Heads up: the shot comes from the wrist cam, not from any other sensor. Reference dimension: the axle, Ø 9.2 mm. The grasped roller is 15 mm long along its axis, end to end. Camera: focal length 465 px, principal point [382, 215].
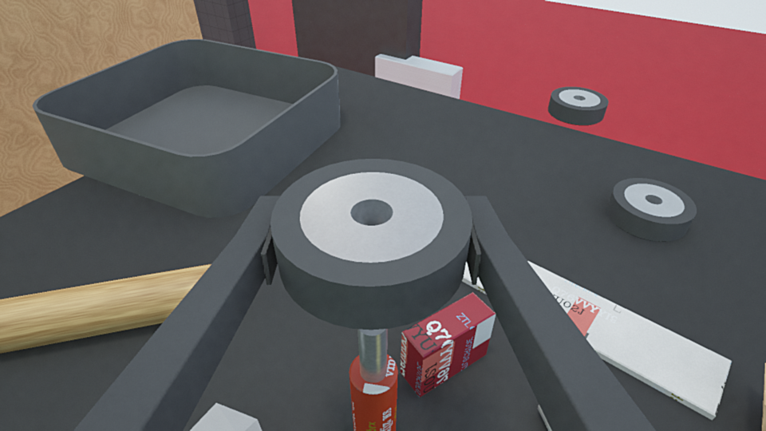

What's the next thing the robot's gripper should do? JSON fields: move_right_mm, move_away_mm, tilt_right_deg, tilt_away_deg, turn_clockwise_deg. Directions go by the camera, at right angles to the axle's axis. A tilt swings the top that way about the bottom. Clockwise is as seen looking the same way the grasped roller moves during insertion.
{"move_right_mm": -0.5, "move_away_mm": -0.2, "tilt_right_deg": 0, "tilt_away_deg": 0, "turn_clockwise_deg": 0}
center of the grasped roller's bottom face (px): [372, 256]
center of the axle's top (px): [372, 323]
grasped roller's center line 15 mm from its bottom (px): [371, 212]
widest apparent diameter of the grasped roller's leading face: 186 px
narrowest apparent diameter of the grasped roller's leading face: 130 px
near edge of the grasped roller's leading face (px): [374, 331]
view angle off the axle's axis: 37.9 deg
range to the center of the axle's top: 14.7 cm
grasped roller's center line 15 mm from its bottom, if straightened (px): [371, 212]
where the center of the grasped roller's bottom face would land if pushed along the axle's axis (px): [373, 322]
